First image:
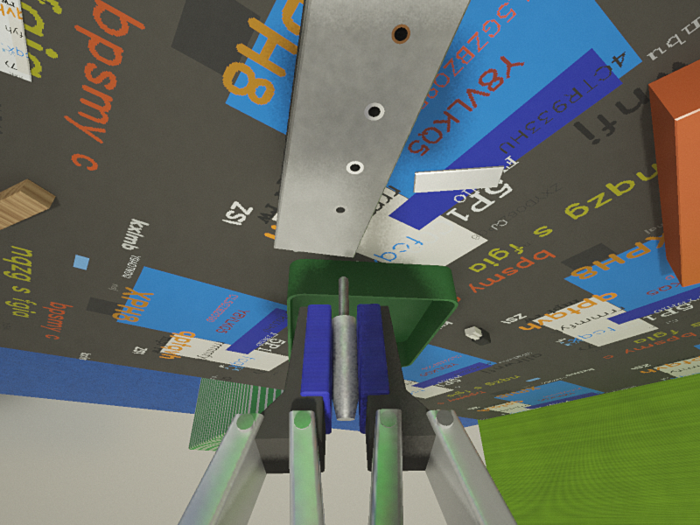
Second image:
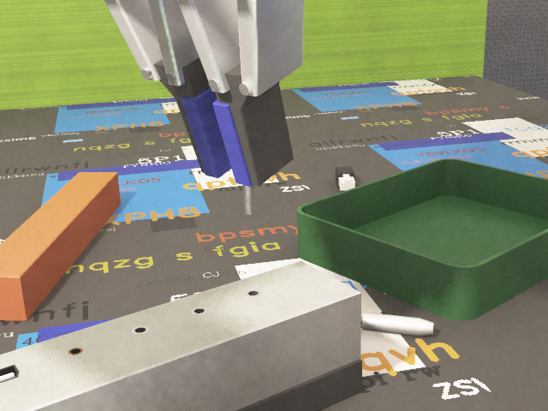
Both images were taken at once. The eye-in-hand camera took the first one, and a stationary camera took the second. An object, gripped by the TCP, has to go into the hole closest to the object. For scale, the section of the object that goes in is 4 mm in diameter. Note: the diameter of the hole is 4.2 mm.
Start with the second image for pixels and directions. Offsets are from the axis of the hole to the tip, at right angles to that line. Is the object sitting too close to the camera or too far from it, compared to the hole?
Too far

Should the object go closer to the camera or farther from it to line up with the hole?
Closer

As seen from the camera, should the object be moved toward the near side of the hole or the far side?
near
